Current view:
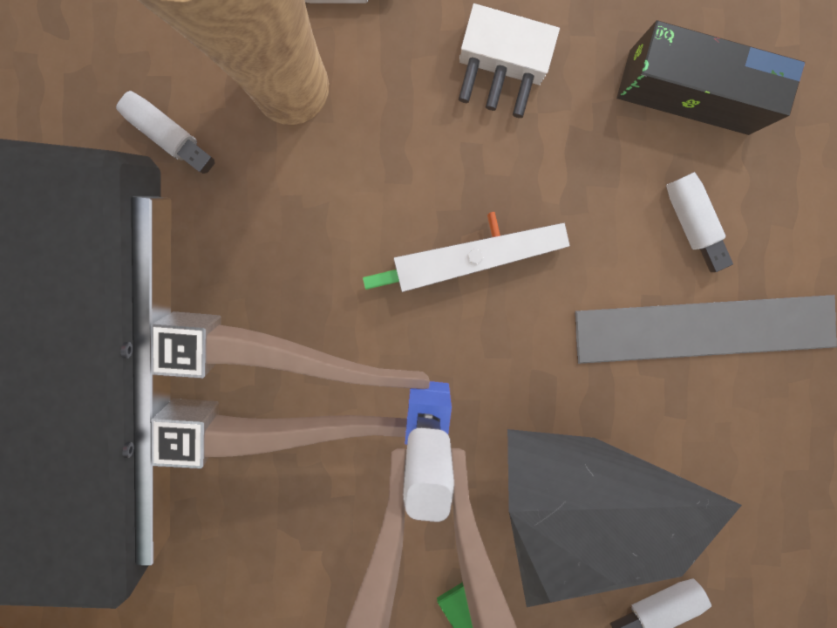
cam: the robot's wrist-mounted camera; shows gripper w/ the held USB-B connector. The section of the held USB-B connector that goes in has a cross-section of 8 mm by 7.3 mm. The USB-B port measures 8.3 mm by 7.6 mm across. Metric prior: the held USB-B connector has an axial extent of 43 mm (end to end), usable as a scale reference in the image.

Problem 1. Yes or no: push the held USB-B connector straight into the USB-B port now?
Yes. It's lined up and straight, so push it straight in.
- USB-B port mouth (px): (428, 425)
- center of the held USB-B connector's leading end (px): (428, 429)
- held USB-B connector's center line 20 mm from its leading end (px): (428, 458)
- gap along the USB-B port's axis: 3 mm
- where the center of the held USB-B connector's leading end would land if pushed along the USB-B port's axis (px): (428, 425)
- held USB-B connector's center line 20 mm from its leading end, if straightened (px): (428, 458)
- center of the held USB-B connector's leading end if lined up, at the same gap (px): (428, 429)
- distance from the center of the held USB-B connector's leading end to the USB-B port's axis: 0 mm
